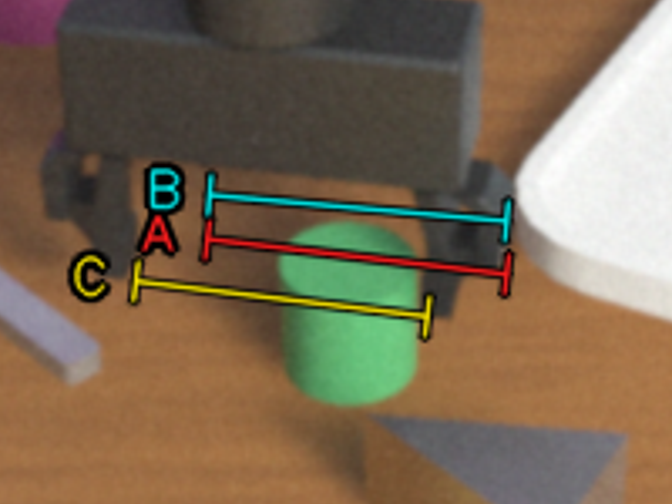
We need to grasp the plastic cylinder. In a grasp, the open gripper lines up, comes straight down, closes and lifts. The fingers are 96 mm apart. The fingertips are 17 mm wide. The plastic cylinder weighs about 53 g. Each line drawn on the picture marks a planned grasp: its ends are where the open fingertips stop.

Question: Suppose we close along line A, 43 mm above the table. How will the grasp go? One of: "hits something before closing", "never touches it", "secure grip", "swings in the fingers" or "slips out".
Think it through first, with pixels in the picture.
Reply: Open fingertips: (207, 239) and (506, 274)
Way in: clear.
Between the pads: nothing. They close 3 mm short of it.
Answer: never touches it
